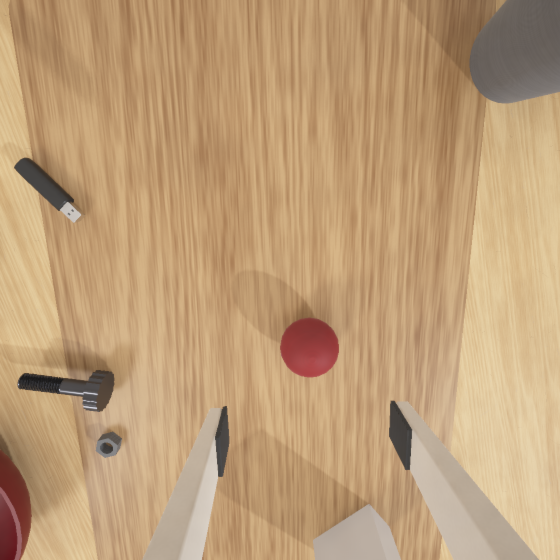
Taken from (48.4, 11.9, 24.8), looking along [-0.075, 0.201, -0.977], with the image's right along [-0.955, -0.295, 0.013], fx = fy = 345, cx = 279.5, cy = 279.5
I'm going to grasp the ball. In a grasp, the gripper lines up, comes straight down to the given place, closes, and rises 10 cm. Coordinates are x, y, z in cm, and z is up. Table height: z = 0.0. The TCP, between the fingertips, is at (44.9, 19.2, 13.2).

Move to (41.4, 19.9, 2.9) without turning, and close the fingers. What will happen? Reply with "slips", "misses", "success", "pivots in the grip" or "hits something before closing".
hits something before closing

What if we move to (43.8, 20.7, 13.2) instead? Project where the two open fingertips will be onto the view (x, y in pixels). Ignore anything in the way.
(243, 464) and (399, 458)
